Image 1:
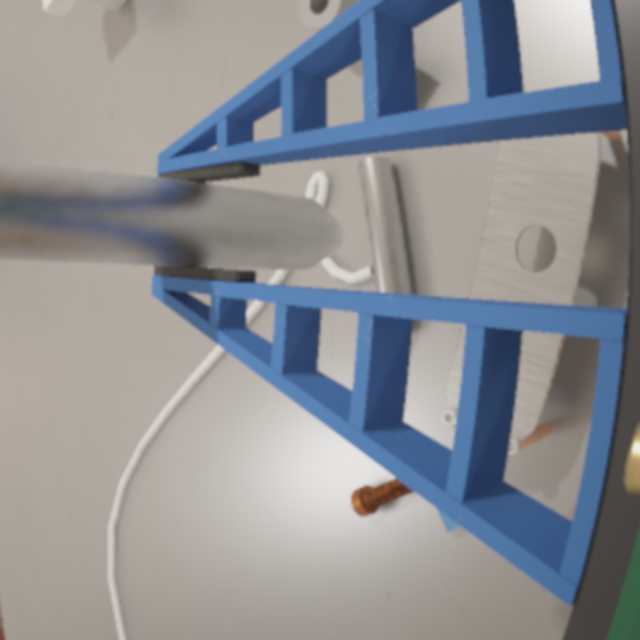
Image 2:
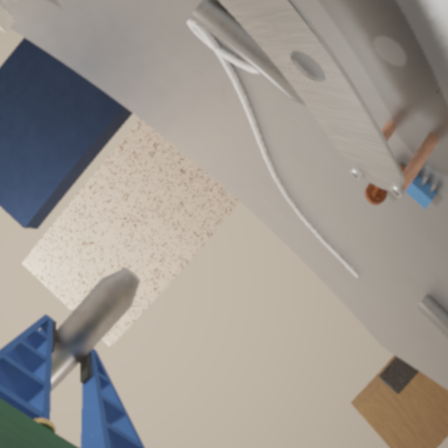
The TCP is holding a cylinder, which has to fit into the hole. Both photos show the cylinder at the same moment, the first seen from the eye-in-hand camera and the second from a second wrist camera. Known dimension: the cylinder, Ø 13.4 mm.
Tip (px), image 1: (330, 235)
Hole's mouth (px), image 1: (535, 248)
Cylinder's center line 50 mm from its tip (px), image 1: (96, 216)
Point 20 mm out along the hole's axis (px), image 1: (508, 245)
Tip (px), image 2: (132, 274)
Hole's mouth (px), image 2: (307, 66)
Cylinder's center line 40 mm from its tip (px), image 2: (55, 359)
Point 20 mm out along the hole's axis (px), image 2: (272, 109)
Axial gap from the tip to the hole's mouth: 88.6 mm
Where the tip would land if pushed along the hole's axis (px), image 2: (303, 72)
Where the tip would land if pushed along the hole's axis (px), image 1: (520, 254)
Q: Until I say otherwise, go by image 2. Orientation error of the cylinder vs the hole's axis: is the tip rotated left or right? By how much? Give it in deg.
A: 0°
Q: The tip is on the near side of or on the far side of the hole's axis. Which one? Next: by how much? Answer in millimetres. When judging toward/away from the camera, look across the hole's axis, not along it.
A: Far side, 5.4 mm
